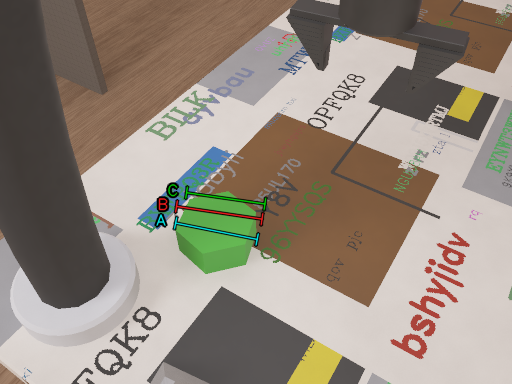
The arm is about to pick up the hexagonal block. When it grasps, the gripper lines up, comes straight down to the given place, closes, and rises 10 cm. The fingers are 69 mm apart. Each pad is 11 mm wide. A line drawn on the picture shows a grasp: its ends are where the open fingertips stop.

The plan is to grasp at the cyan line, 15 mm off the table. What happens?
It's held firmly, and lifts cleanly.

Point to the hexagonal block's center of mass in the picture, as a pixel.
[217, 231]
